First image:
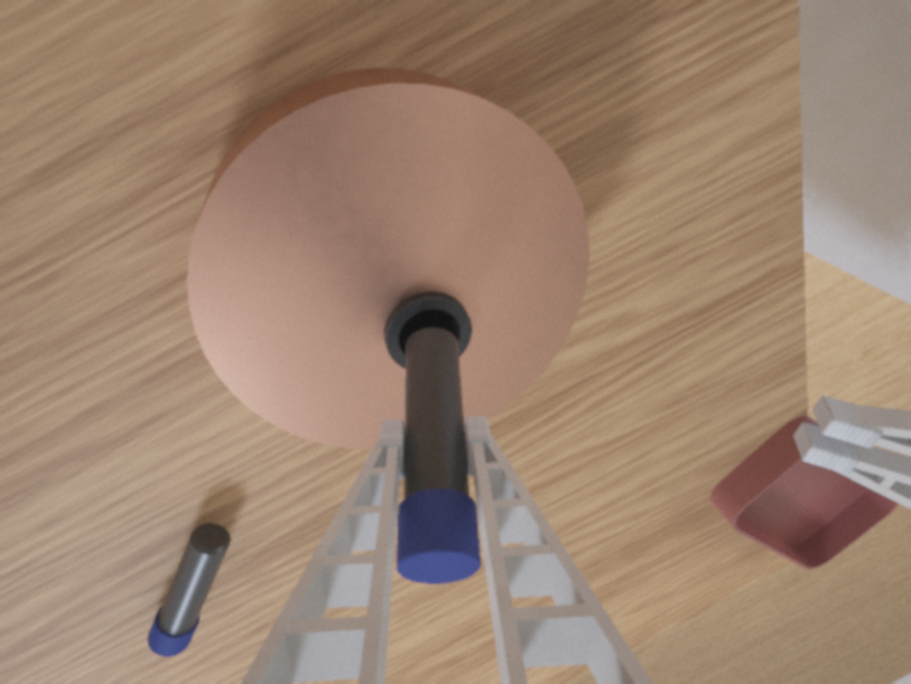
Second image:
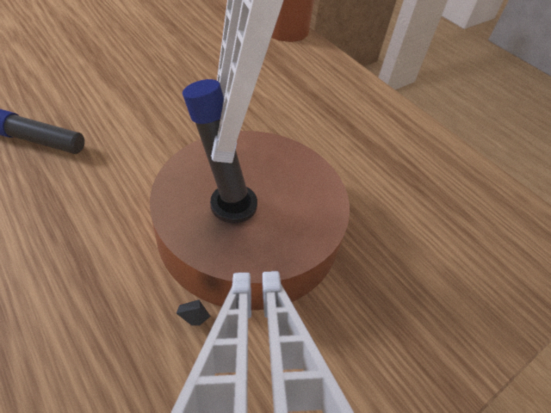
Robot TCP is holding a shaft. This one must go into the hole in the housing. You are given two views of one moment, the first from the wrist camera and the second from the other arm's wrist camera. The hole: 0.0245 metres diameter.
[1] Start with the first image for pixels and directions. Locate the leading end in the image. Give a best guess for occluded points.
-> (432, 342)

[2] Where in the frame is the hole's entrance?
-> (430, 336)

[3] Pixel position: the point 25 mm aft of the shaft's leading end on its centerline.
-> (433, 395)

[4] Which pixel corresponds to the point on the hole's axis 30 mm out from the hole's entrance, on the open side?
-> (450, 383)

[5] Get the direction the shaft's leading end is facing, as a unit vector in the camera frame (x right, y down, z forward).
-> [-0.06, -0.71, 0.70]

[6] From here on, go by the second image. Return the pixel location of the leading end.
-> (234, 195)

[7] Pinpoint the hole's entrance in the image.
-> (234, 200)

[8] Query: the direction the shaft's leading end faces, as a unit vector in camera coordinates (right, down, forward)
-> [0.17, 0.74, 0.65]

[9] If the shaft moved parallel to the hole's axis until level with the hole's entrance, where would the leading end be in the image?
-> (234, 199)

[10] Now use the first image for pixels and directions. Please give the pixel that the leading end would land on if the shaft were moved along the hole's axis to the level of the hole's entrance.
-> (429, 336)

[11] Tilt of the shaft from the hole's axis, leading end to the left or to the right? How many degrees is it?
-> 15.5° right

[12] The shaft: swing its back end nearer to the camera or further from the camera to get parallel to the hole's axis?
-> Nearer
